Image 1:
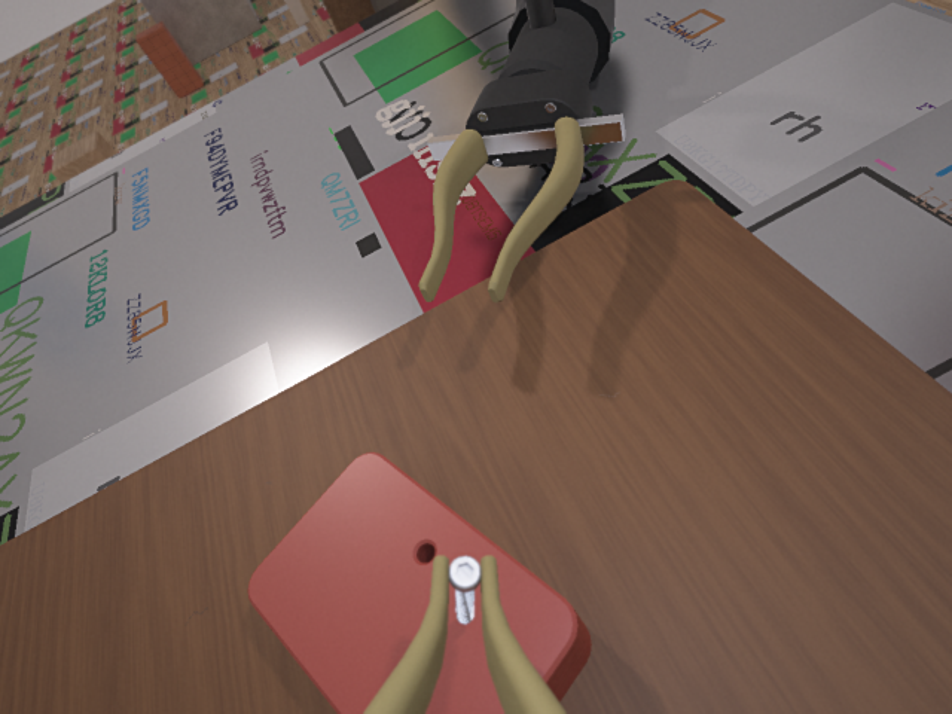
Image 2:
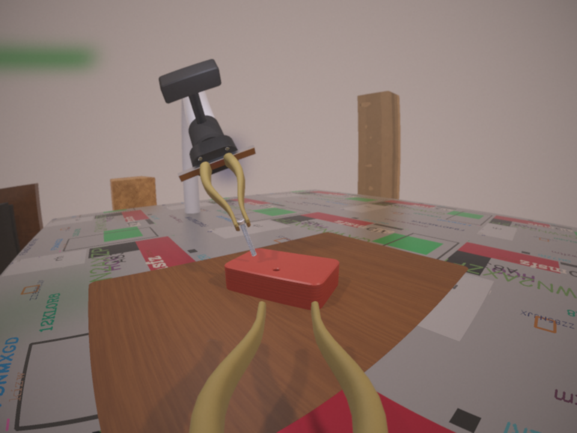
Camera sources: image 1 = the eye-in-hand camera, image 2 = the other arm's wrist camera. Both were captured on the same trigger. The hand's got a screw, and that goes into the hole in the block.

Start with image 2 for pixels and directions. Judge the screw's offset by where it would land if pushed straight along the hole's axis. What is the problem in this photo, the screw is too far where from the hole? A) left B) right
A

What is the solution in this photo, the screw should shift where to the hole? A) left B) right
B

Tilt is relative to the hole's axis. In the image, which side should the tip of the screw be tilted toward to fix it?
Left

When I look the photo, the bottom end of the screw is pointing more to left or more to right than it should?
right

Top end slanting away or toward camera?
toward

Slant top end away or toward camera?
away

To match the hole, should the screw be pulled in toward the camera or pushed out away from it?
Pulled in
